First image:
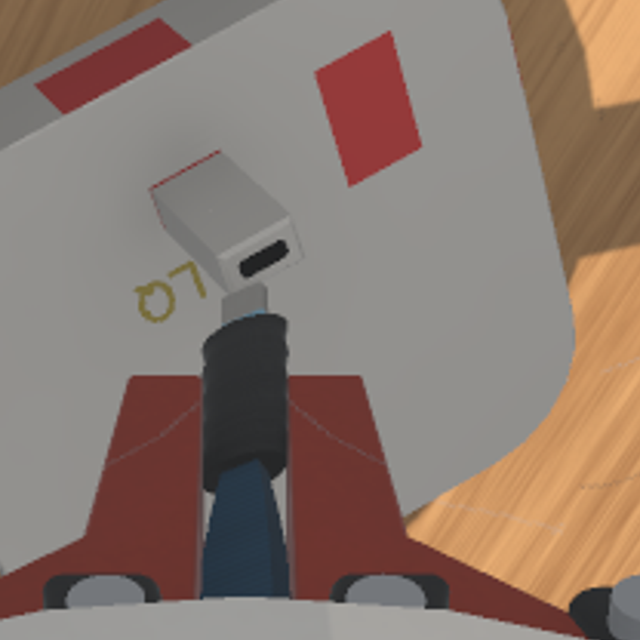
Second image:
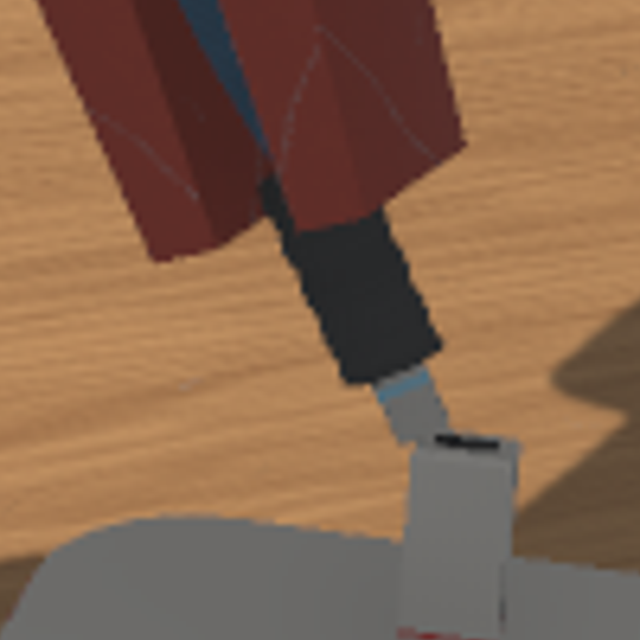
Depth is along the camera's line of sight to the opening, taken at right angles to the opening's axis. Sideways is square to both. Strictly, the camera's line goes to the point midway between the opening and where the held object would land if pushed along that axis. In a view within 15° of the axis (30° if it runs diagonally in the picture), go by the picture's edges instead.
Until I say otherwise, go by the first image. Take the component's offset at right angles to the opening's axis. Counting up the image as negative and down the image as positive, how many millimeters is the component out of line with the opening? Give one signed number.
+3.0 mm

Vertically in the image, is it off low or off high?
Low

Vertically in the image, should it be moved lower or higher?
Higher

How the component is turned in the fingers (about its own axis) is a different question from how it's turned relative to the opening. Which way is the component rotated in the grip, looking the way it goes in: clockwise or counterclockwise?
counterclockwise

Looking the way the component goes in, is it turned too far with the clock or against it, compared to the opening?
Against it

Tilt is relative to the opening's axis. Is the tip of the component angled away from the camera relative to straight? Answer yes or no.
yes

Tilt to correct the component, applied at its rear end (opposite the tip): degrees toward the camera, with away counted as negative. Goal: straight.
-9°

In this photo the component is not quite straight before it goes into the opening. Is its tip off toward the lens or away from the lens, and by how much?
Away from the lens, 9°

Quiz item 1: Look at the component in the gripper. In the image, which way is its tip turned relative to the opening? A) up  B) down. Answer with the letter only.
A

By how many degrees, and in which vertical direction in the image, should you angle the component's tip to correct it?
26° down
